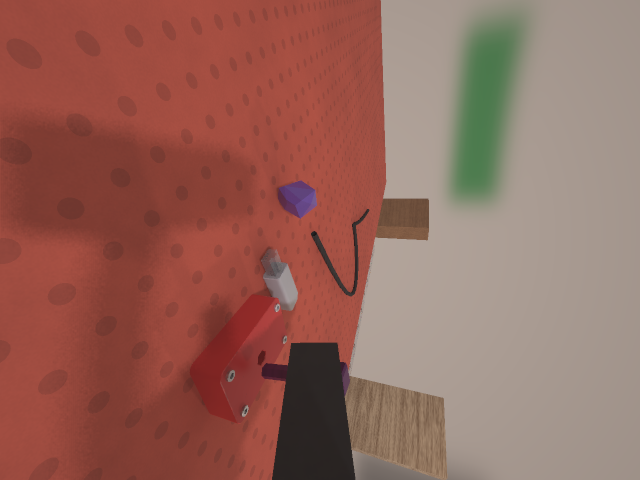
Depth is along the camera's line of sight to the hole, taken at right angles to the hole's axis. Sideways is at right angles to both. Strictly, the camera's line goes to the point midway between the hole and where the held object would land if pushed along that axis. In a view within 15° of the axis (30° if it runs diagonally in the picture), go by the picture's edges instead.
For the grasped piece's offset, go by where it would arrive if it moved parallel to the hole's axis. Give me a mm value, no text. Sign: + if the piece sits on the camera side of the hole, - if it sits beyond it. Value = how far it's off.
3.6
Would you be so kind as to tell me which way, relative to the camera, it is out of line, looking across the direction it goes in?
Toward the camera
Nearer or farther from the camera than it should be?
nearer
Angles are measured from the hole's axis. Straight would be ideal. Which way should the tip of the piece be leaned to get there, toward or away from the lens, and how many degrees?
Toward the lens, 6°
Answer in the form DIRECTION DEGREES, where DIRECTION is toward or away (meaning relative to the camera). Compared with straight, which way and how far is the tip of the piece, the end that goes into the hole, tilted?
away 6
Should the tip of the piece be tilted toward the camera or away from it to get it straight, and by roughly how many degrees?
Toward the camera, 6°
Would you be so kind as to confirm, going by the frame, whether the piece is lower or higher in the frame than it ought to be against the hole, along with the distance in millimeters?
Lower, 6.0 mm
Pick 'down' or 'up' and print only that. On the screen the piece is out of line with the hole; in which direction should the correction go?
up
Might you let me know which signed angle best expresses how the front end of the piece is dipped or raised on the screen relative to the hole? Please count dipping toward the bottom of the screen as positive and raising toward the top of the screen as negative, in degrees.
+6°
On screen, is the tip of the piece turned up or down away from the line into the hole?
down
